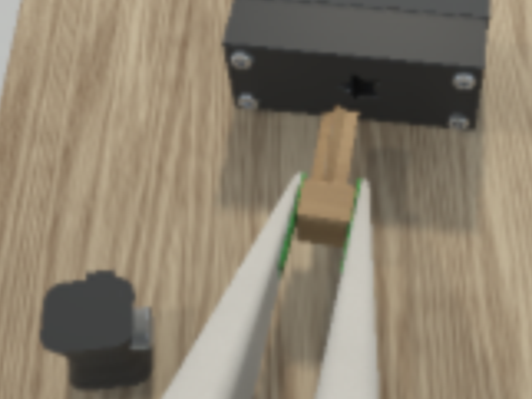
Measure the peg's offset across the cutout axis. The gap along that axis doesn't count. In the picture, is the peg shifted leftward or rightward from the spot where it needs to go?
It's shifted leftward.

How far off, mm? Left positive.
4.1 mm
